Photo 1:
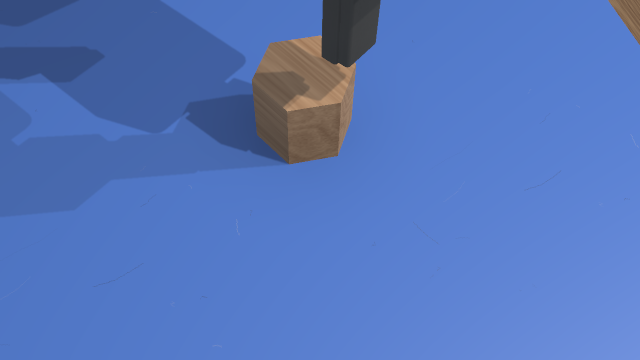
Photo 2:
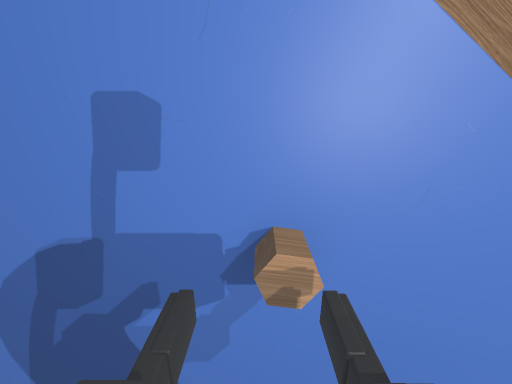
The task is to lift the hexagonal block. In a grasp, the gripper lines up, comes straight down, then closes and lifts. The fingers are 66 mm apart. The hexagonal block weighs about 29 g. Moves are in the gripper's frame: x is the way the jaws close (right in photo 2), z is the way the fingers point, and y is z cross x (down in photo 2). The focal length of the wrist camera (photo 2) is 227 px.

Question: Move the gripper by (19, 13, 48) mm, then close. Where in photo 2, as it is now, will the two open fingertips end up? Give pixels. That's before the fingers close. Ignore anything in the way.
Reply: (238, 270) and (327, 270)

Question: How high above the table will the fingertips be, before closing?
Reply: 13 mm

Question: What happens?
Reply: It's held firmly, and lifts cleanly.

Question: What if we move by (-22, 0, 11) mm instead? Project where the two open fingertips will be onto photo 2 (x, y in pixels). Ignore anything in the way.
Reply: (162, 290) and (277, 291)

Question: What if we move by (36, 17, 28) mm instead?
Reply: (262, 294) and (362, 295)

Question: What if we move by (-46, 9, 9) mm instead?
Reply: (120, 305) and (234, 306)

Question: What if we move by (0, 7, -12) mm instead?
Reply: (190, 336) and (325, 337)
